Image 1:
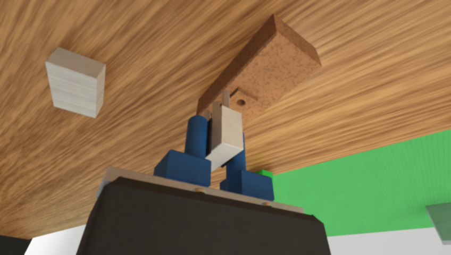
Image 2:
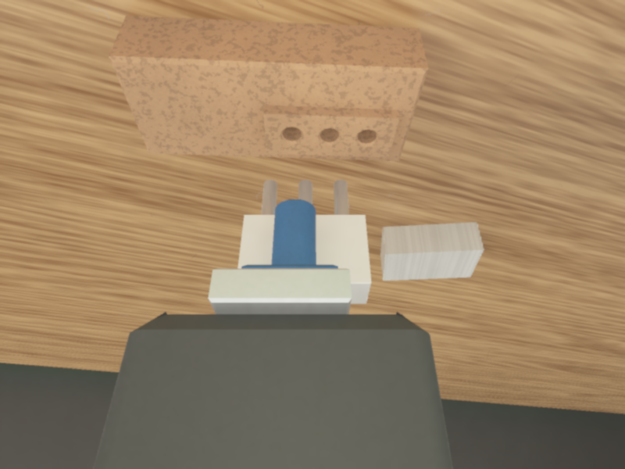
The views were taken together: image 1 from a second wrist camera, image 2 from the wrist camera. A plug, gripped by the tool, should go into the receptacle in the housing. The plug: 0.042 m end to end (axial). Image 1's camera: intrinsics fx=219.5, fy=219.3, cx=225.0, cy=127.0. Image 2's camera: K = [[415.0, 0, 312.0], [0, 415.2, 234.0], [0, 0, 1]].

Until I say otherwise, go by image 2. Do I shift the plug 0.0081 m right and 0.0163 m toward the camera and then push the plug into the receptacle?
No. Swing the plug's back end 3° away from the camera, pivoting on its leading end. Turn it 2° clockwise, as seen from its back end. Then make that move, and slide it straight in.
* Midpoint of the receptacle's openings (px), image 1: [230, 112]
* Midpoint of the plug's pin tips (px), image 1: [215, 103]
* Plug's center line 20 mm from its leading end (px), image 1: [215, 127]
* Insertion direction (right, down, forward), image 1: [0.04, -0.80, 0.60]
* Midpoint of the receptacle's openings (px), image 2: [329, 136]
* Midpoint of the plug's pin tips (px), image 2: [305, 184]
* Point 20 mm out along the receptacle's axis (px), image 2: [330, 186]
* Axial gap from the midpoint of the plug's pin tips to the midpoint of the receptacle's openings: 0.0060 m
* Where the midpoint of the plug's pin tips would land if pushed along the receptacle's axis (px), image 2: [305, 171]
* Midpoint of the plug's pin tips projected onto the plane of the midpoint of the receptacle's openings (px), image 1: [216, 96]
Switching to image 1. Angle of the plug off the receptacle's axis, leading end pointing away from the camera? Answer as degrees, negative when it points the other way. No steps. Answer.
-2
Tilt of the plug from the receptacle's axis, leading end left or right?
Left
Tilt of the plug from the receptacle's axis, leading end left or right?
Left
